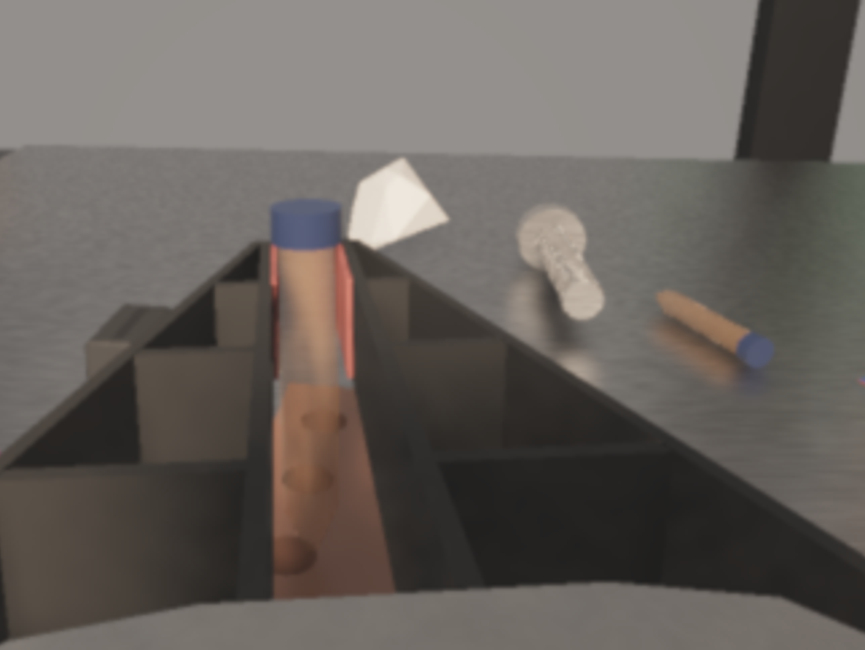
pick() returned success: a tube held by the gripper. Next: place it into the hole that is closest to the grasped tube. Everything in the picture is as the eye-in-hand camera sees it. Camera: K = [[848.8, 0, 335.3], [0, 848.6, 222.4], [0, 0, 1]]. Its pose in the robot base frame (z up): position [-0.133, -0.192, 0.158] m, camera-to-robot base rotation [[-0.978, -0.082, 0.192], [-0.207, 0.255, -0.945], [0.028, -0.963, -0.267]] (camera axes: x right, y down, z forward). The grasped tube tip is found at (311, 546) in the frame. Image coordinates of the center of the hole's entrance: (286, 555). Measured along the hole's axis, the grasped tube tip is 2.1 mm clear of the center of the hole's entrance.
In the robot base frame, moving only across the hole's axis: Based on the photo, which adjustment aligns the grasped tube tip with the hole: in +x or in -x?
+x
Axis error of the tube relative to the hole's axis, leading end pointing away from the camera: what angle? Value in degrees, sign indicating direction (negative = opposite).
-2
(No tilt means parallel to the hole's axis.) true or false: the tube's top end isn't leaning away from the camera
false
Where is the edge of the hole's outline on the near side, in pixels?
(286, 575)
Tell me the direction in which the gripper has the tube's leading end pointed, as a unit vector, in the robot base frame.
[-0.04, 0.02, -1.00]
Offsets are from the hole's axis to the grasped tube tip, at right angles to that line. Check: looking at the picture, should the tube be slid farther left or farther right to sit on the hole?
Farther left
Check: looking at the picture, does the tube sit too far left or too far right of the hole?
Too far right
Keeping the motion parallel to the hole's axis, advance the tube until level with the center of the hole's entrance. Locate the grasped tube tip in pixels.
(311, 555)
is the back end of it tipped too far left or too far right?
left
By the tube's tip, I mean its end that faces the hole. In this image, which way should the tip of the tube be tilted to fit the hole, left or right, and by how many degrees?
Left, 2 degrees
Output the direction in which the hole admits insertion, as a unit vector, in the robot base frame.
[0.00, 0.00, -1.00]
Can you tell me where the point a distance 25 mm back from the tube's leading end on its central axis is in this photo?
(310, 440)
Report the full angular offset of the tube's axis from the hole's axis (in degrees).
3
